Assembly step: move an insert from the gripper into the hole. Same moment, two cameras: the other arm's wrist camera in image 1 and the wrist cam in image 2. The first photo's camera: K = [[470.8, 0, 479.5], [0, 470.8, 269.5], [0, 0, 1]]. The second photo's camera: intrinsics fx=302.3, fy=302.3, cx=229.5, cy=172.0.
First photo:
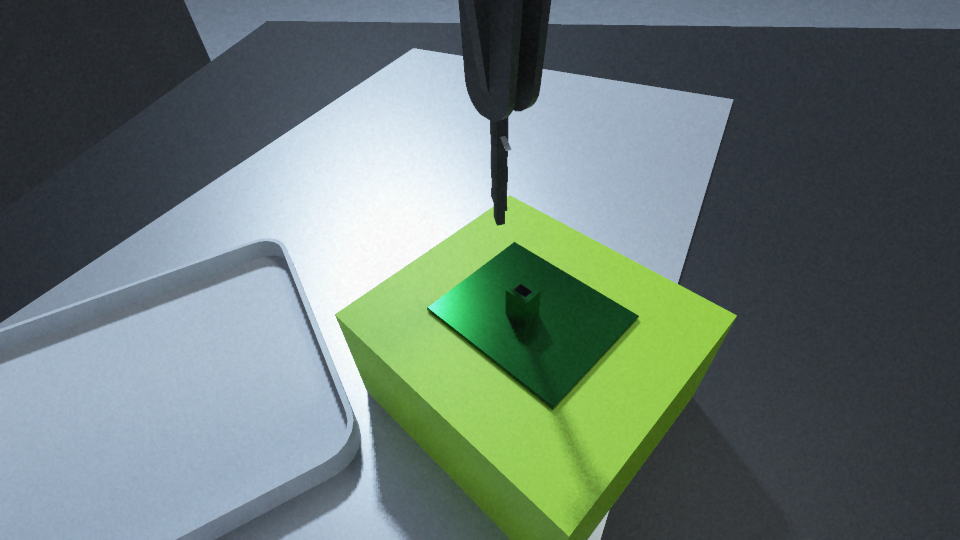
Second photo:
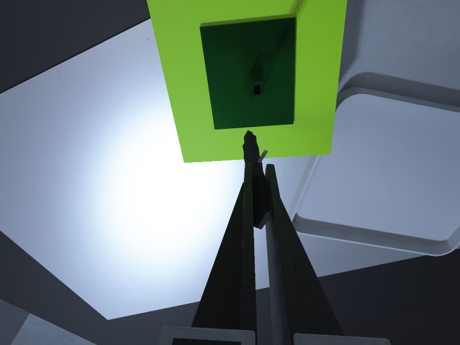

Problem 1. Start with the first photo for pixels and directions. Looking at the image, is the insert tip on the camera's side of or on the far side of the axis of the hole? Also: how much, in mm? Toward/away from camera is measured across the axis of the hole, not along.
far side, 16 mm
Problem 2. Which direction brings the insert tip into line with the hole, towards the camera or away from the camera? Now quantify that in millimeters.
towards, 16 mm
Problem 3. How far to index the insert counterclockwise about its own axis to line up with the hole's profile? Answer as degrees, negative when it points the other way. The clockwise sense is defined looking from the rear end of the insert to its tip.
33
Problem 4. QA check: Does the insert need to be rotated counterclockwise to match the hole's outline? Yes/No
Yes
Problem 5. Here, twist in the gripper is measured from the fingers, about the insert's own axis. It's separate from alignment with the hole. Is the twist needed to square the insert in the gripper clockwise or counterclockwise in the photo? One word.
counterclockwise
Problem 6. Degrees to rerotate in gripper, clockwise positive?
-25°
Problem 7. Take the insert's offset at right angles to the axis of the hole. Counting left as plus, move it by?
-9 mm
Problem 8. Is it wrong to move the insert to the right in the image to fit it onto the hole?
No
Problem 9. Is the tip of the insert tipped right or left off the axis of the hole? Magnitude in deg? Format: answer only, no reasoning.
left, 1°
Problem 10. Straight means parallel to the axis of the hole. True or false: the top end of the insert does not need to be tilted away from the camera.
False
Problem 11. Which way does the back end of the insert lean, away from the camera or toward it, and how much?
Toward the camera, 6 degrees.
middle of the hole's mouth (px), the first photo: (523, 290)
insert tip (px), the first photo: (499, 220)
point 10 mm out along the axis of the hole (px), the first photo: (523, 270)
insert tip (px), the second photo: (248, 134)
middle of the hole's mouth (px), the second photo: (257, 90)
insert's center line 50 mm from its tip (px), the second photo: (256, 185)
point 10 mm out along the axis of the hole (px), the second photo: (257, 97)
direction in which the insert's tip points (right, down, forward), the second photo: [-0.02, -0.51, 0.86]
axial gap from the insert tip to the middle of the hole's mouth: 19 mm
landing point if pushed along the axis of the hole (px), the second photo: (247, 119)
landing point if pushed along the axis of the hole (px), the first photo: (499, 259)
